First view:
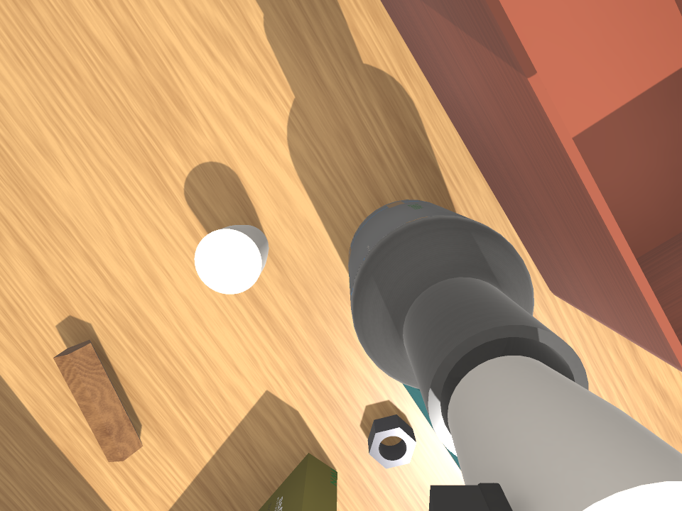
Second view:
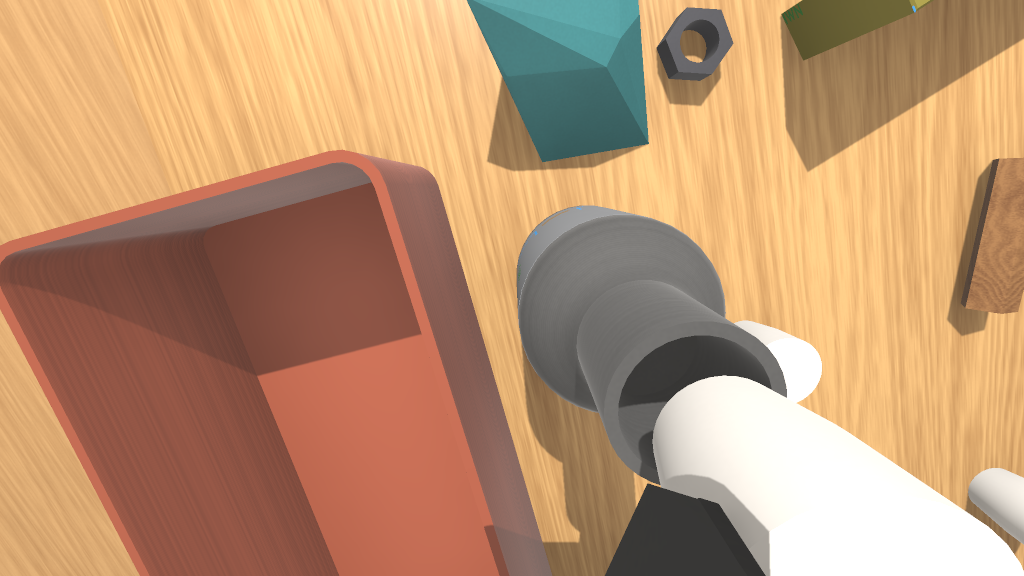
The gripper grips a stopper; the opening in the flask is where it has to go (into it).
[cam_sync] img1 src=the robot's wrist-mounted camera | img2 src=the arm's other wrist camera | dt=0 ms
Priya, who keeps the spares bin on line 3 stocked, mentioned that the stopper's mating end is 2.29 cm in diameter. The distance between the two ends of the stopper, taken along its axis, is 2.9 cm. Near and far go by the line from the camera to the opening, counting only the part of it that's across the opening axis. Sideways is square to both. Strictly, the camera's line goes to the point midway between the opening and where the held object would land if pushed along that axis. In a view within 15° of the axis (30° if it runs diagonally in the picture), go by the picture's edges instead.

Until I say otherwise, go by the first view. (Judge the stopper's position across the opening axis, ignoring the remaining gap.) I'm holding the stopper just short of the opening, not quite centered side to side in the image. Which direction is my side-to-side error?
Leftward.
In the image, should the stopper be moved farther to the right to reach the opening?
Yes
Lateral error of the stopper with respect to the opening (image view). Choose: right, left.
Left
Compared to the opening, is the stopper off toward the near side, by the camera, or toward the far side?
Toward the near side, 2.4 mm.
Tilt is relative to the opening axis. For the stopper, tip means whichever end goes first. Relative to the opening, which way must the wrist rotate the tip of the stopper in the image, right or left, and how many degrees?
Right, 2.5 degrees
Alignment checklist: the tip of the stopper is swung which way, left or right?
left
